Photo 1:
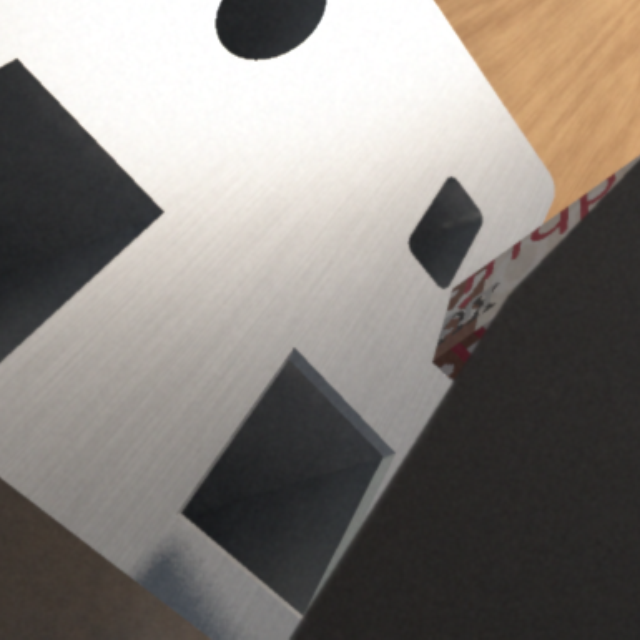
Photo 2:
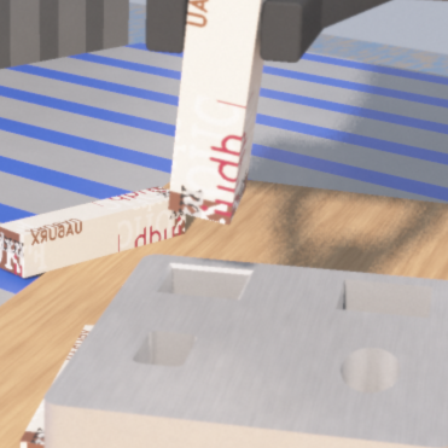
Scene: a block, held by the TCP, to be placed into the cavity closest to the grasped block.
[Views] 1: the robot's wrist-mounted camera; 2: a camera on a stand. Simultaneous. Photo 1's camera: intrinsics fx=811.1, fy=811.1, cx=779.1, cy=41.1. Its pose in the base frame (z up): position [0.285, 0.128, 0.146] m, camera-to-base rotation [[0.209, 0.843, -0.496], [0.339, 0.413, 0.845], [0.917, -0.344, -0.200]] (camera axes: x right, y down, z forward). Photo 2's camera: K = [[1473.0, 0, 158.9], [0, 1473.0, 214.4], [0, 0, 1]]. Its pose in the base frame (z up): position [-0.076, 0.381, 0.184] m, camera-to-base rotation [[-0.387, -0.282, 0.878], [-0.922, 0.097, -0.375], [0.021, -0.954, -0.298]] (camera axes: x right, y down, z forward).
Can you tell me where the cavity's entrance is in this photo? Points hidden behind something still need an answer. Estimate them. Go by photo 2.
(203, 280)

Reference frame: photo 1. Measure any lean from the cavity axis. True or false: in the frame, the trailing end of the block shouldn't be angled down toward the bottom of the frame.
False

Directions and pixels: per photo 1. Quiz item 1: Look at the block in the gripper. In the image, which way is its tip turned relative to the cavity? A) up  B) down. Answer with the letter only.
B

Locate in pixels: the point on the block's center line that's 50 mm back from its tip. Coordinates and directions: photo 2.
(227, 35)

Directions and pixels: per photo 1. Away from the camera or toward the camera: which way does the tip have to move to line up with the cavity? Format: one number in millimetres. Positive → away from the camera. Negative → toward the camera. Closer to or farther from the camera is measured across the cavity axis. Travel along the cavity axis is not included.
-5.3

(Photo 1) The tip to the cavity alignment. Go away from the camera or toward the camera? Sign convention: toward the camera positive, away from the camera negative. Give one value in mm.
5.3

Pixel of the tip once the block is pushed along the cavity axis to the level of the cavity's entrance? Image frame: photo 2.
(204, 292)

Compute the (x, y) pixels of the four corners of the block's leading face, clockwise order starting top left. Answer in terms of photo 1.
(450, 289), (526, 366), (518, 446), (430, 362)

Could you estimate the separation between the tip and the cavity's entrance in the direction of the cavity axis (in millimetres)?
25.8 mm

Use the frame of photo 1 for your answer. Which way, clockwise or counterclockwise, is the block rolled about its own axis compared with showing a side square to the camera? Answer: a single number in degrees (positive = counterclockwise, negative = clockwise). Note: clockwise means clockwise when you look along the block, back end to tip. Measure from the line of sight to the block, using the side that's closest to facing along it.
26

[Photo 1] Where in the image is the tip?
(483, 364)

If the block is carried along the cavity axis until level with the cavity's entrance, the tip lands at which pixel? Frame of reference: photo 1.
(327, 413)

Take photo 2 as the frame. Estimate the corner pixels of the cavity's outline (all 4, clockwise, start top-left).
(172, 264), (249, 271), (236, 298), (155, 290)

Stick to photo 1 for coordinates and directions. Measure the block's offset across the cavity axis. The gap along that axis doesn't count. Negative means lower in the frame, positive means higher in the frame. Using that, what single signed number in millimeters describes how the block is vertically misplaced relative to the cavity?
+7.2 mm

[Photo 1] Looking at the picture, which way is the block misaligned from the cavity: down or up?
Up

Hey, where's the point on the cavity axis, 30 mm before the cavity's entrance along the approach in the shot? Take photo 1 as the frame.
(495, 422)

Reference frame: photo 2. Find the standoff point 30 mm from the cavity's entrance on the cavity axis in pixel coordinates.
(207, 175)

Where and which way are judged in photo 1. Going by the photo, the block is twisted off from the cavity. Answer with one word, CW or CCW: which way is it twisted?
CW

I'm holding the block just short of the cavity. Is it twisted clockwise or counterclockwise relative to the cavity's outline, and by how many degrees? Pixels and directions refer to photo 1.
Clockwise, 4 degrees.

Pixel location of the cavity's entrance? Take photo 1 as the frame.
(301, 479)

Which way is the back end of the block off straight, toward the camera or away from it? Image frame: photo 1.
Away from the camera, by 10°.

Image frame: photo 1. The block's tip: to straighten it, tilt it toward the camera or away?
Away, by 10°.

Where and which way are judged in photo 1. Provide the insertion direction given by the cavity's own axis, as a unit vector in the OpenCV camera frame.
[-0.92, 0.34, 0.20]

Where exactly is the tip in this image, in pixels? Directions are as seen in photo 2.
(207, 199)

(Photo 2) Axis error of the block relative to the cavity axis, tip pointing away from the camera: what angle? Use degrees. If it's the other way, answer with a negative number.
20

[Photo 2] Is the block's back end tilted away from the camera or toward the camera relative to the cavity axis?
Toward
